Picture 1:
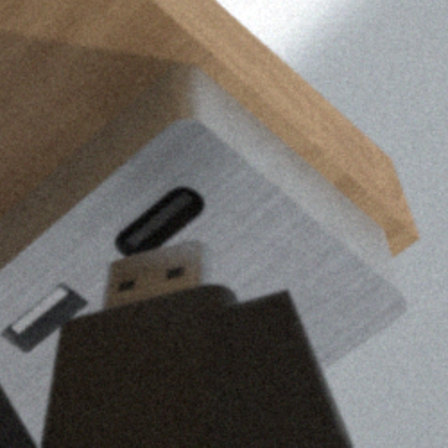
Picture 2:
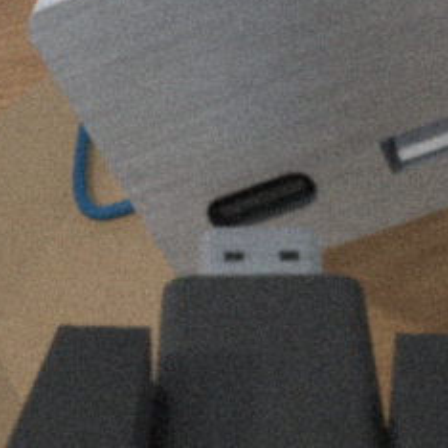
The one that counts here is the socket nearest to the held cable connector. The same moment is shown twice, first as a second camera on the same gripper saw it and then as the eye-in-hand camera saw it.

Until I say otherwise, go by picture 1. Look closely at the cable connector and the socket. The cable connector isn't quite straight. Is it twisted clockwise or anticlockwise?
clockwise

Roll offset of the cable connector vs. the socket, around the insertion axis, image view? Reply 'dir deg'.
cw 25

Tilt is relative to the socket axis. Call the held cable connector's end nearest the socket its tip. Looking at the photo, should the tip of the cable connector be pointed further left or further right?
It should be pointed further left.

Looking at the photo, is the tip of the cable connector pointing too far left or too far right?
It's pointing too far right.

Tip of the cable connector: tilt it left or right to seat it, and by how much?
Left by 2°

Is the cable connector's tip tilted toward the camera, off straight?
Yes.
